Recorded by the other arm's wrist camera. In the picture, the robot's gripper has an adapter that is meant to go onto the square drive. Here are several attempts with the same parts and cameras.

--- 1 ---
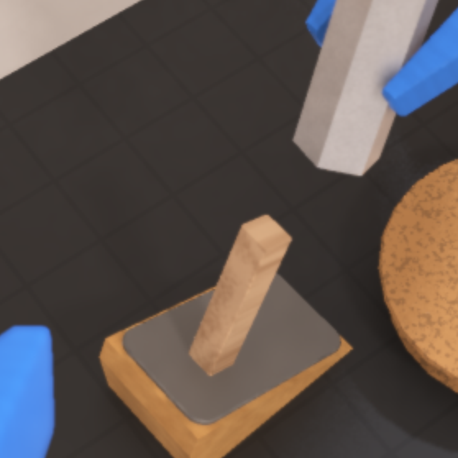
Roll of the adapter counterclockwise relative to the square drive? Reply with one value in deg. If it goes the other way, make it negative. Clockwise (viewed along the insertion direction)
+16
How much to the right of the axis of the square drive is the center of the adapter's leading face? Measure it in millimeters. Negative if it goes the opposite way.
+6.8
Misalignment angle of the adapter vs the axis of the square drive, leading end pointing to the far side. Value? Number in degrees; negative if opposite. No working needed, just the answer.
-3
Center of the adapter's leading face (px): [336, 150]
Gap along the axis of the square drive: 30.1 mm

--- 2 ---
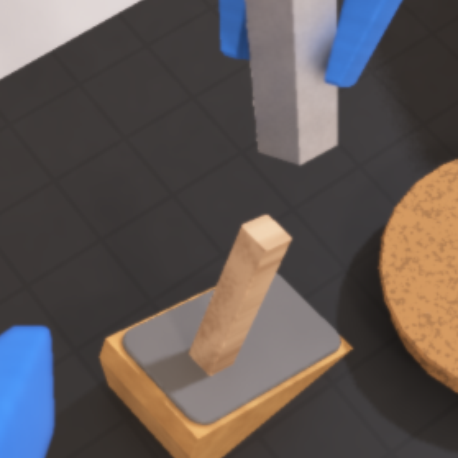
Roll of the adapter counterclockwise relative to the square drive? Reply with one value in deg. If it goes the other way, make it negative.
-9
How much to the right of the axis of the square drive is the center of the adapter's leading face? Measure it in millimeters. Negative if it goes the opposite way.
-3.1
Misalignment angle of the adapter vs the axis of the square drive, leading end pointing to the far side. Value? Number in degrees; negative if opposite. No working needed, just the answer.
+14
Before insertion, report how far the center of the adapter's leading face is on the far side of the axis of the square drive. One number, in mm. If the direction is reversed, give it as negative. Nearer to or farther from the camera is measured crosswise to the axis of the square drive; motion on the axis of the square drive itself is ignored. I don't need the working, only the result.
+0.1
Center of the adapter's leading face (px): [295, 133]
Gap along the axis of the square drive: 29.9 mm

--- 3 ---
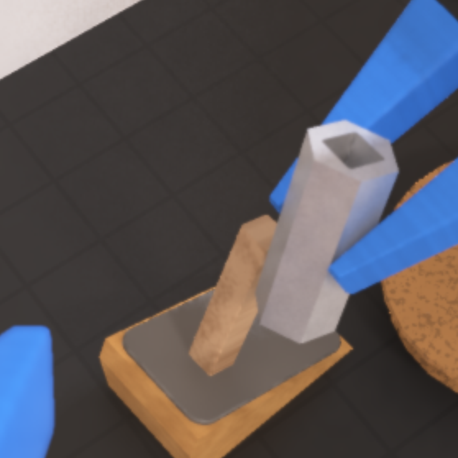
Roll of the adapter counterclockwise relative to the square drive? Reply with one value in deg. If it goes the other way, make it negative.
-9
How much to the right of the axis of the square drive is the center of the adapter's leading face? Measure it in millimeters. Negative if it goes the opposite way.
+14.0
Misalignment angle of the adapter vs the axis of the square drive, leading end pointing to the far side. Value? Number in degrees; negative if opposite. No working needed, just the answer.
-1
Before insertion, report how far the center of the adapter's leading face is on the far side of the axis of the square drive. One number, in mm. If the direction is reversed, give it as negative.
-23.1
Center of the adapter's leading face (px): [294, 312]
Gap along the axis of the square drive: 1.0 mm
